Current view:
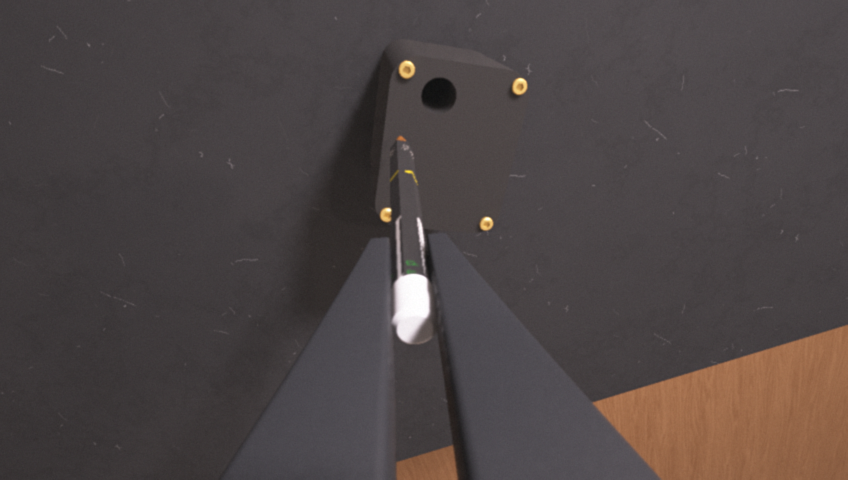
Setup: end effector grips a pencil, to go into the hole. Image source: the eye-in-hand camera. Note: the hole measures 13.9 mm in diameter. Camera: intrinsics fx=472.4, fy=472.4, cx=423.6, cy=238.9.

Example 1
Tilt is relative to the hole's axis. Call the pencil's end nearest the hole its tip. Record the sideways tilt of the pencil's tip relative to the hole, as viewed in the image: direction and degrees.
Right, 3.7°
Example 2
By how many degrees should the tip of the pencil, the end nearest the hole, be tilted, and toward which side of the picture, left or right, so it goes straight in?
3.7° to the left
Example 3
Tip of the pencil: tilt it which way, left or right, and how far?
3.7° to the left
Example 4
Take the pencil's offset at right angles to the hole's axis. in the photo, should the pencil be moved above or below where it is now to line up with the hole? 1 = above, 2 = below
1
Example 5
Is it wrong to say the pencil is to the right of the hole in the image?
Yes
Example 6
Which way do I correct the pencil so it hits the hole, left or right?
right
